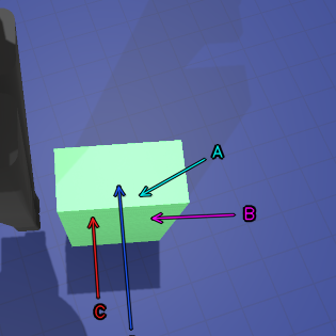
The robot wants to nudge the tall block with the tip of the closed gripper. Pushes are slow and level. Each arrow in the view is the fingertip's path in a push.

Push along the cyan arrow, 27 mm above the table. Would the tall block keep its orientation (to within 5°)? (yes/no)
yes
